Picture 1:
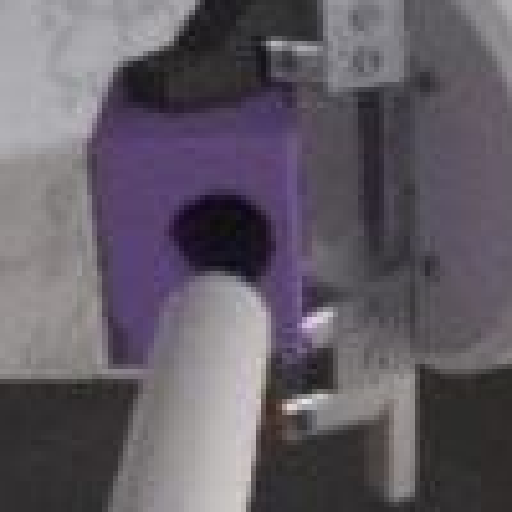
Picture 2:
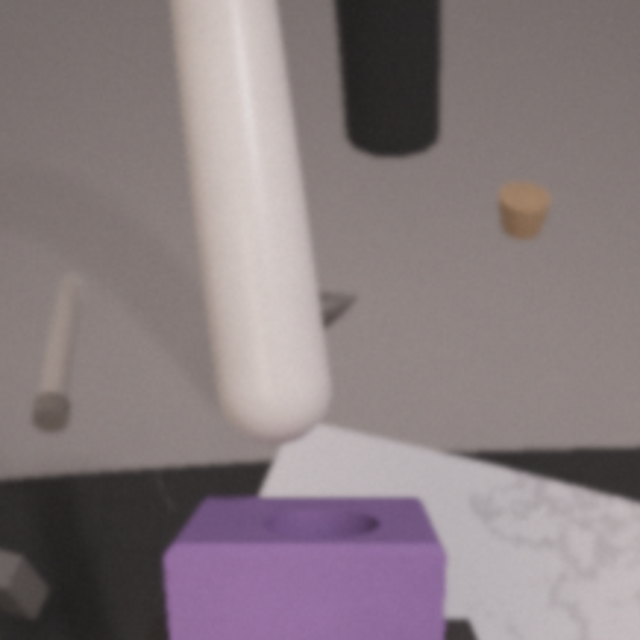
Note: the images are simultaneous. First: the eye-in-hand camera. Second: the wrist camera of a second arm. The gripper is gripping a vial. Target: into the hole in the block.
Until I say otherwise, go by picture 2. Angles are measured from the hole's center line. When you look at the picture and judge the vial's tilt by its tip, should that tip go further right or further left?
The tip should go further left.
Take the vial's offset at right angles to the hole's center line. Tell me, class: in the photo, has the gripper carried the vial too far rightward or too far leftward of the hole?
It has carried it too far leftward.
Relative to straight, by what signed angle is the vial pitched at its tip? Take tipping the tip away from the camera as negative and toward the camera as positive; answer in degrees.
+6.5°
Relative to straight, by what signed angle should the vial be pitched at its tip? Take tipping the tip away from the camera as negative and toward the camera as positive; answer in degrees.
-6.5°
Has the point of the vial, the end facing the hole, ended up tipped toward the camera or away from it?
Toward the camera
